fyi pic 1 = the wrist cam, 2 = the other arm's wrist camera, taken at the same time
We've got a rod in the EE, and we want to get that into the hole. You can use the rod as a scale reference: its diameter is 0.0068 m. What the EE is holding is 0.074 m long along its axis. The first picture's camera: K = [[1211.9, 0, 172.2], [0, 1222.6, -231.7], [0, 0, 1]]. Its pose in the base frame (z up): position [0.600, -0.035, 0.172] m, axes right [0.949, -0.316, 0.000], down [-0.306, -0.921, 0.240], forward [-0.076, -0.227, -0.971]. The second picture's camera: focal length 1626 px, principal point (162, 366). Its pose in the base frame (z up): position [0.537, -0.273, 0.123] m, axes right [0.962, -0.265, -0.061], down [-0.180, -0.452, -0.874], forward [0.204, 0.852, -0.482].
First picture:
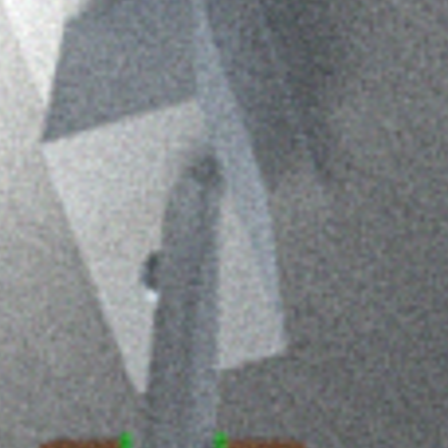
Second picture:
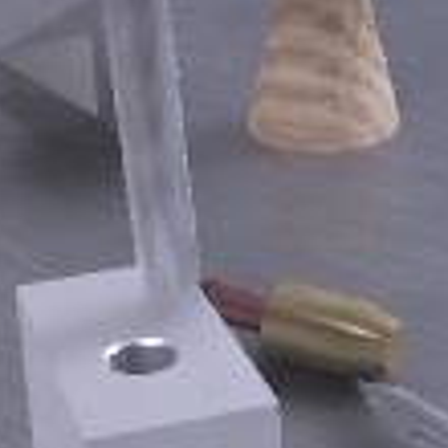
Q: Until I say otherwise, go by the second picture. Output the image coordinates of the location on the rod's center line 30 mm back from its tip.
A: (136, 16)
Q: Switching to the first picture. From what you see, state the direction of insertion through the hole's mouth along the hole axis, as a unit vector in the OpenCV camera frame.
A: [0.00, -0.24, 0.97]
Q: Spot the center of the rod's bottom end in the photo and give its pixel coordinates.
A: (194, 204)
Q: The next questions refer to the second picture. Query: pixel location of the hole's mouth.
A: (141, 355)
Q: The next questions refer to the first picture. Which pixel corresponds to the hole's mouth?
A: (172, 276)
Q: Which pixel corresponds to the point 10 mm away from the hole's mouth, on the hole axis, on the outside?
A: (171, 332)
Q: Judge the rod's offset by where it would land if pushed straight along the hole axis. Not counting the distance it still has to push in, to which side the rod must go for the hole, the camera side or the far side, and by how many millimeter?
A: To the far side, 12 mm.
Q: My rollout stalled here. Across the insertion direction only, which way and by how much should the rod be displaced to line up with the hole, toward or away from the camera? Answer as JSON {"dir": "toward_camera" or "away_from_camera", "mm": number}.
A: {"dir": "away_from_camera", "mm": 12}
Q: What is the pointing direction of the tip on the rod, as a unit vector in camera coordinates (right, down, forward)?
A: [0.06, -0.24, 0.97]
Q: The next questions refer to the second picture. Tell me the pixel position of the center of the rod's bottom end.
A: (170, 279)
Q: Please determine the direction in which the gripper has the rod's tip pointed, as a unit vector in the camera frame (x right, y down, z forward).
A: [0.12, 0.87, 0.48]
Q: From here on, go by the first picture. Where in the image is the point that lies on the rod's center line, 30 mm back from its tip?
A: (181, 392)
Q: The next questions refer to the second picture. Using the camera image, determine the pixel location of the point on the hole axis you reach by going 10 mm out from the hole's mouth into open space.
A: (135, 270)
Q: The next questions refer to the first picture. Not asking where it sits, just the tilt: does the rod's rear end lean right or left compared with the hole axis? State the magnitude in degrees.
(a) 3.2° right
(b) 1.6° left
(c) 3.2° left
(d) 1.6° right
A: c
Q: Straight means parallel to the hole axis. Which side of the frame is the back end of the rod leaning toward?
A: Left
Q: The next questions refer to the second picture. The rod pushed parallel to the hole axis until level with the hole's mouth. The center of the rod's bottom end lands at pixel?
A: (171, 304)
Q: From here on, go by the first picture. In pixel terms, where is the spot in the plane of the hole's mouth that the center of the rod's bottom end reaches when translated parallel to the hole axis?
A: (193, 189)
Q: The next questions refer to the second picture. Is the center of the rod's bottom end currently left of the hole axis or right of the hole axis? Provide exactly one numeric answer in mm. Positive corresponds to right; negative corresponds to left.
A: 4
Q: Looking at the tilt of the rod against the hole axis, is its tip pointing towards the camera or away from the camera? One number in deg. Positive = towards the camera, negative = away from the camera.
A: 0.2
